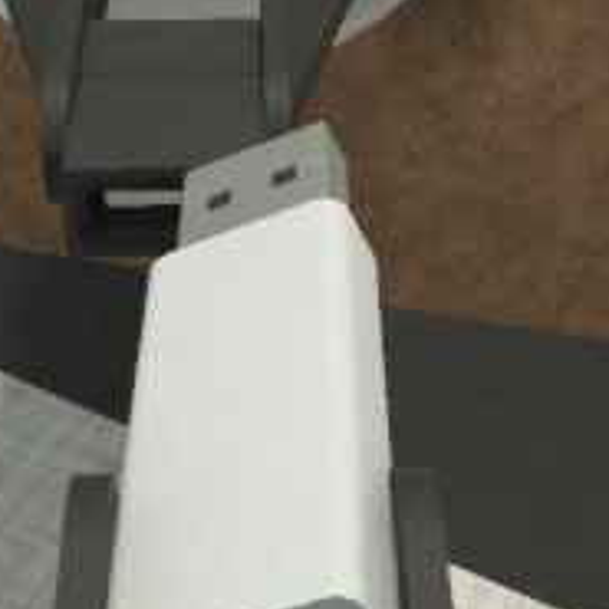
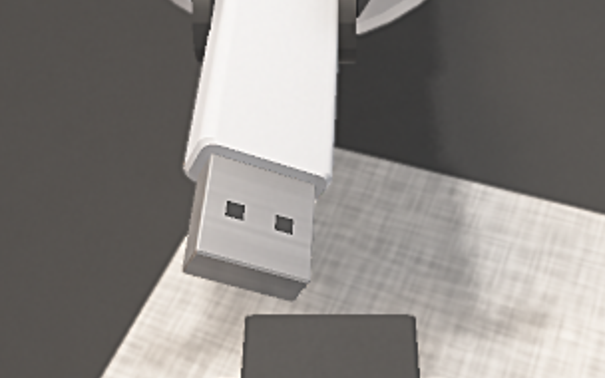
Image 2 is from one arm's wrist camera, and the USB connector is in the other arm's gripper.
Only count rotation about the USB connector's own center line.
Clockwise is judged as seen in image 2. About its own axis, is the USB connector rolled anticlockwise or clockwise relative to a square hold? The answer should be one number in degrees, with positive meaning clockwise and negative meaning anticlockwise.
25
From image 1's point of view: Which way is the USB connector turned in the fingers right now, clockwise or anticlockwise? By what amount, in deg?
25 degrees anticlockwise
